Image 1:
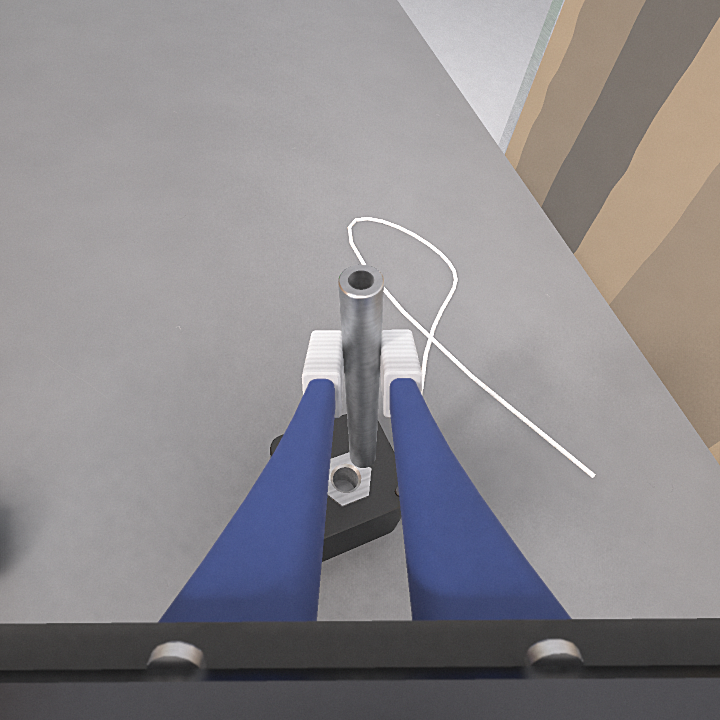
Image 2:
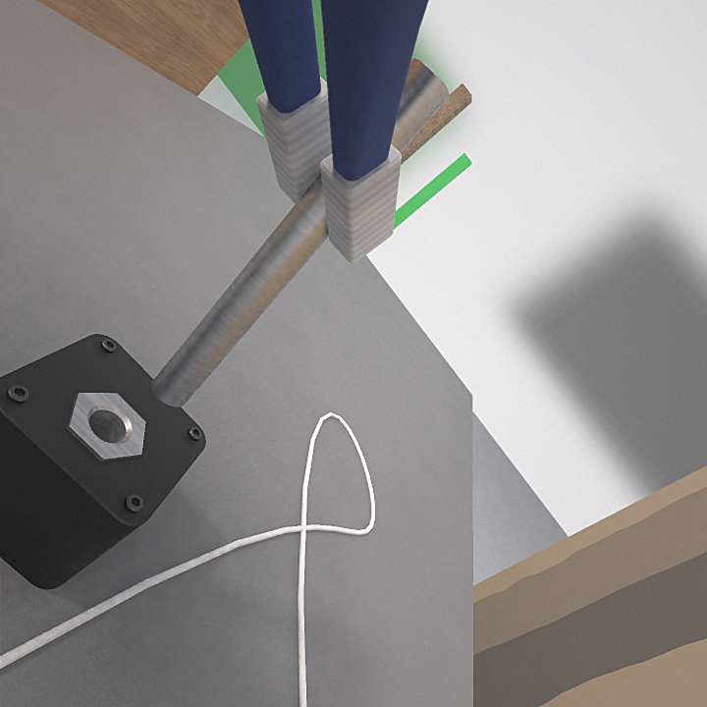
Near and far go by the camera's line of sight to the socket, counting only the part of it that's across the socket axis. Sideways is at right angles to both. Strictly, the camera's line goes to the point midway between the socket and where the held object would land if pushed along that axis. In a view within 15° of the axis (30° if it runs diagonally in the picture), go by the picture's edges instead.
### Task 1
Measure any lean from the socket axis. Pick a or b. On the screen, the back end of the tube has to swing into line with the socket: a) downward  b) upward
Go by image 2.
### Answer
a

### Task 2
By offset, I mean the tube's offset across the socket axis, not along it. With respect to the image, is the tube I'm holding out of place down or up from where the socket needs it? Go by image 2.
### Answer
down

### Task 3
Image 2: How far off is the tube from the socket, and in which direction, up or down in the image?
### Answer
3.5 mm down

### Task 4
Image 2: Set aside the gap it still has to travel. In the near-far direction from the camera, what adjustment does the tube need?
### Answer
Move it farther from the camera.

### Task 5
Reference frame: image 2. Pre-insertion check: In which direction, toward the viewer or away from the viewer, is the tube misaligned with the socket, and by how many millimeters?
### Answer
Toward the viewer, 1.8 mm

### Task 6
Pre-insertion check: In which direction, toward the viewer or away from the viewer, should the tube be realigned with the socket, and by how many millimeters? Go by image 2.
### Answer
Away from the viewer, 1.8 mm
